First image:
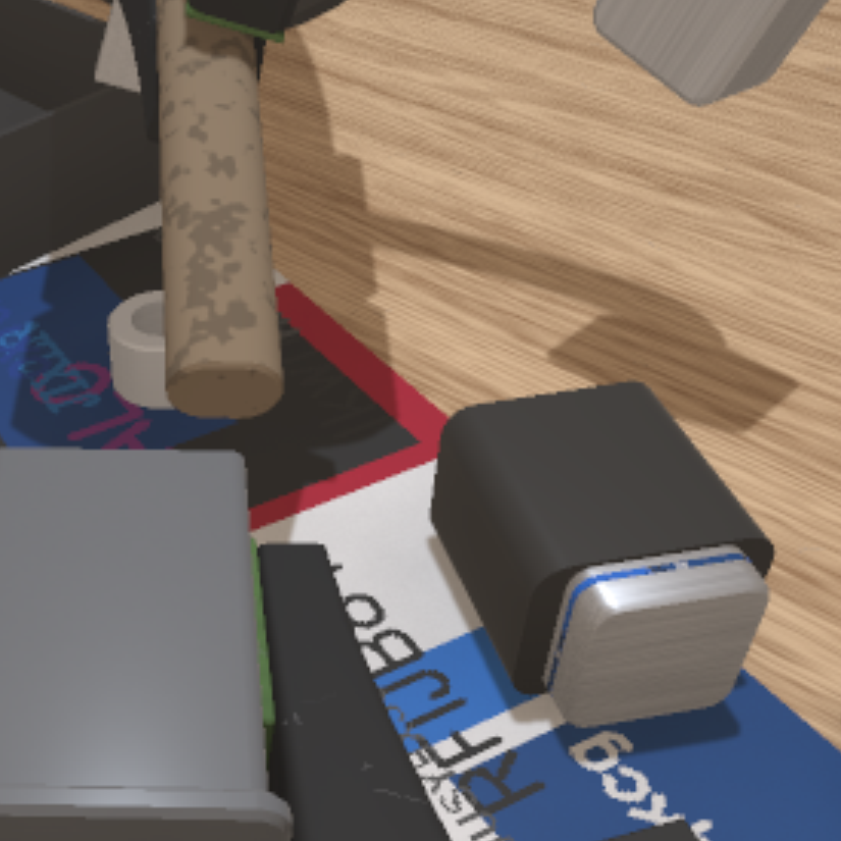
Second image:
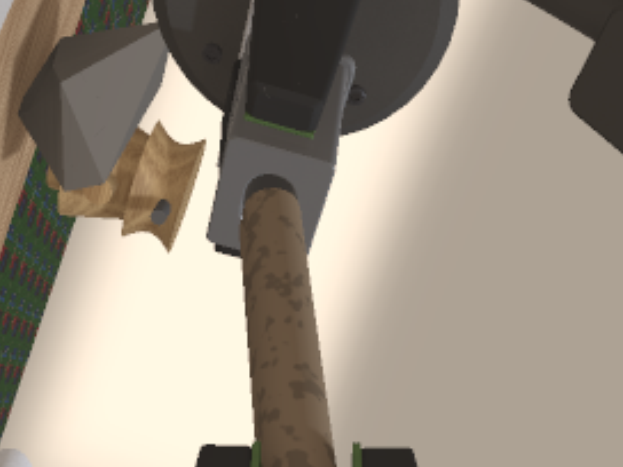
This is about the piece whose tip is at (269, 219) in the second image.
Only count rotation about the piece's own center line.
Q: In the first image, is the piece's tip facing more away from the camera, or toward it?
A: toward
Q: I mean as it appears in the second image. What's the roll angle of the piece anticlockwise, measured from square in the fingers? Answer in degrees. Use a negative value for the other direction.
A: -12
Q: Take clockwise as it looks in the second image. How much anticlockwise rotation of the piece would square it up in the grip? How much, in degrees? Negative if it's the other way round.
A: +12
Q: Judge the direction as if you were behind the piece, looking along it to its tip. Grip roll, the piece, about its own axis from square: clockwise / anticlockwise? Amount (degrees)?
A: 12° clockwise
